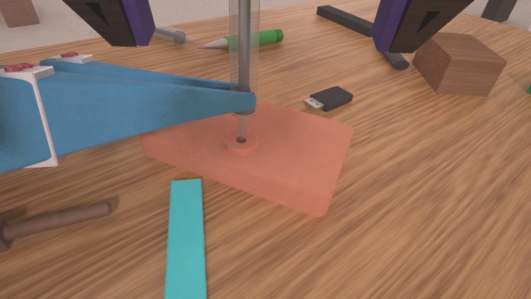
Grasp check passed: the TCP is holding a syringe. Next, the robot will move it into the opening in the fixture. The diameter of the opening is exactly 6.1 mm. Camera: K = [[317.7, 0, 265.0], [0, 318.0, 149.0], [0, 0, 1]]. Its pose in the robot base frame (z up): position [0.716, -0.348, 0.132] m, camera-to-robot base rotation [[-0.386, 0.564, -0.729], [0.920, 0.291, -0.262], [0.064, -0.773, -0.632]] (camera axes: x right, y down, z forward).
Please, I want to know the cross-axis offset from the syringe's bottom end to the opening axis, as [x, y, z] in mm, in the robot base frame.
[0.8, -0.9, 0.0]
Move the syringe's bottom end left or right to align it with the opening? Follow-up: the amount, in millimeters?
Left, 1 mm
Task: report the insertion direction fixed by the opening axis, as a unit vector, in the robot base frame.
[0.00, 0.00, -1.00]
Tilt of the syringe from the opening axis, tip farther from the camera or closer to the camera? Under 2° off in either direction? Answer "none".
Closer
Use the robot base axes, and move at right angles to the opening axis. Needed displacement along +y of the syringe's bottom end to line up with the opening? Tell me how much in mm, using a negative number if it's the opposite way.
-1
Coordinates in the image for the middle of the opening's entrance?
(241, 139)
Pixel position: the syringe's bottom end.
(243, 137)
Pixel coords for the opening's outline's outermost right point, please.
(246, 139)
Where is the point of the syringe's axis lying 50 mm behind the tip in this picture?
(244, 46)
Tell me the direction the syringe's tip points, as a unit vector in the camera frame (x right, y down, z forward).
[-0.04, 0.86, 0.51]
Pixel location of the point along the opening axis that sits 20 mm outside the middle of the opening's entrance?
(241, 109)
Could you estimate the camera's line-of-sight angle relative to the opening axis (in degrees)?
52°
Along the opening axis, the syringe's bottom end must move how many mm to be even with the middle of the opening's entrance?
2 mm
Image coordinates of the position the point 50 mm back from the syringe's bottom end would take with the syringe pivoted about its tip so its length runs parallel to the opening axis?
(245, 51)
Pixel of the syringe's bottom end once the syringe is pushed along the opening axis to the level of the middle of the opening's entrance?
(243, 139)
